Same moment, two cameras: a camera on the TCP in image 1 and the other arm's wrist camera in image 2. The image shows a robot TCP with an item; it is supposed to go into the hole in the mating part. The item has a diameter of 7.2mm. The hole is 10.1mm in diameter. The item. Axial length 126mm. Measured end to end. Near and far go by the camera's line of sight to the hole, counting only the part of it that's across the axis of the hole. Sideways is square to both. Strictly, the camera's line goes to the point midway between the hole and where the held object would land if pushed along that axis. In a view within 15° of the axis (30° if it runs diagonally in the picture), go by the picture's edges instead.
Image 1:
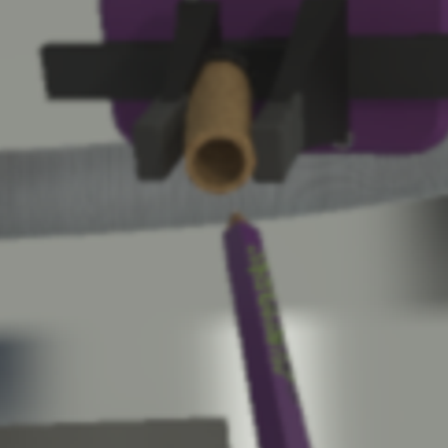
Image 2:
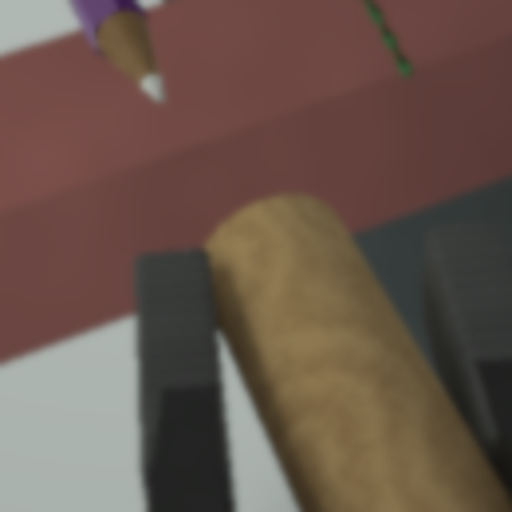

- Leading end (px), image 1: (235, 210)
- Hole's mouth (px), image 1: (219, 162)
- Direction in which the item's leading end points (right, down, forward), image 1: [0.00, -0.53, 0.85]
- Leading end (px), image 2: (161, 99)
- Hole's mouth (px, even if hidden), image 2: (269, 252)
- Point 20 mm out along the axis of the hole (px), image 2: (198, 115)
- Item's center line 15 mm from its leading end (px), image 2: (115, 23)
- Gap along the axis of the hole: 24 mm
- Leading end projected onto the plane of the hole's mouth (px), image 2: (241, 261)
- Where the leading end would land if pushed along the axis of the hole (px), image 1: (233, 161)
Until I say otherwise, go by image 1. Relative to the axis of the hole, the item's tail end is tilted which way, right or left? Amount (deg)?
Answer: Right, 4°
